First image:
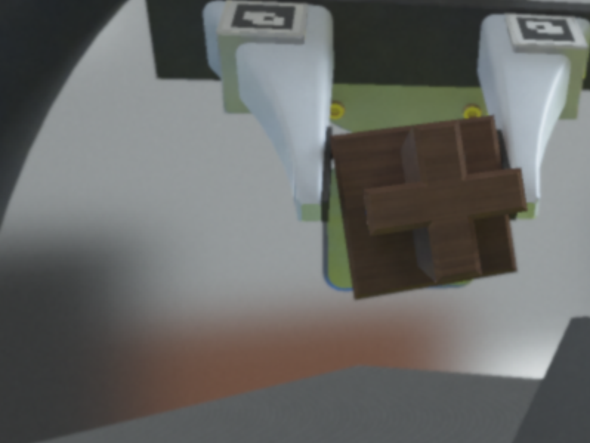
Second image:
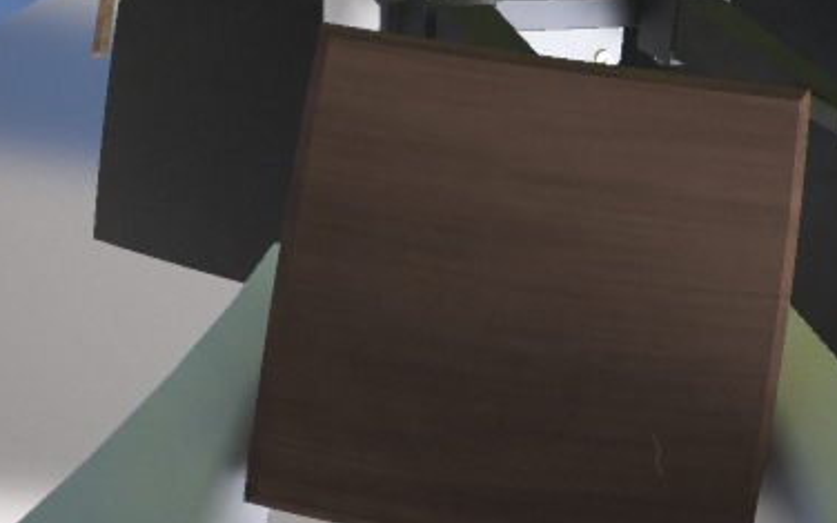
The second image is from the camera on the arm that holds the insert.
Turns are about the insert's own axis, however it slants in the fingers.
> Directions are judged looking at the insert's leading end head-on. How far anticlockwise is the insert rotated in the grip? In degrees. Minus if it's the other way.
+8
